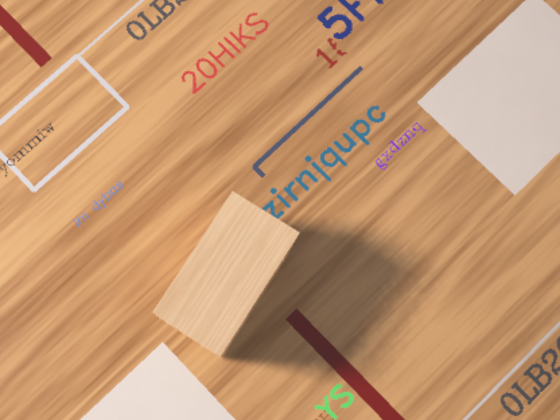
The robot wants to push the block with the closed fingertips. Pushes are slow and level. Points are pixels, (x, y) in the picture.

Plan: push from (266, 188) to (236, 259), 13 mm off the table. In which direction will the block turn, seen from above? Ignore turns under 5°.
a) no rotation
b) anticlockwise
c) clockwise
a
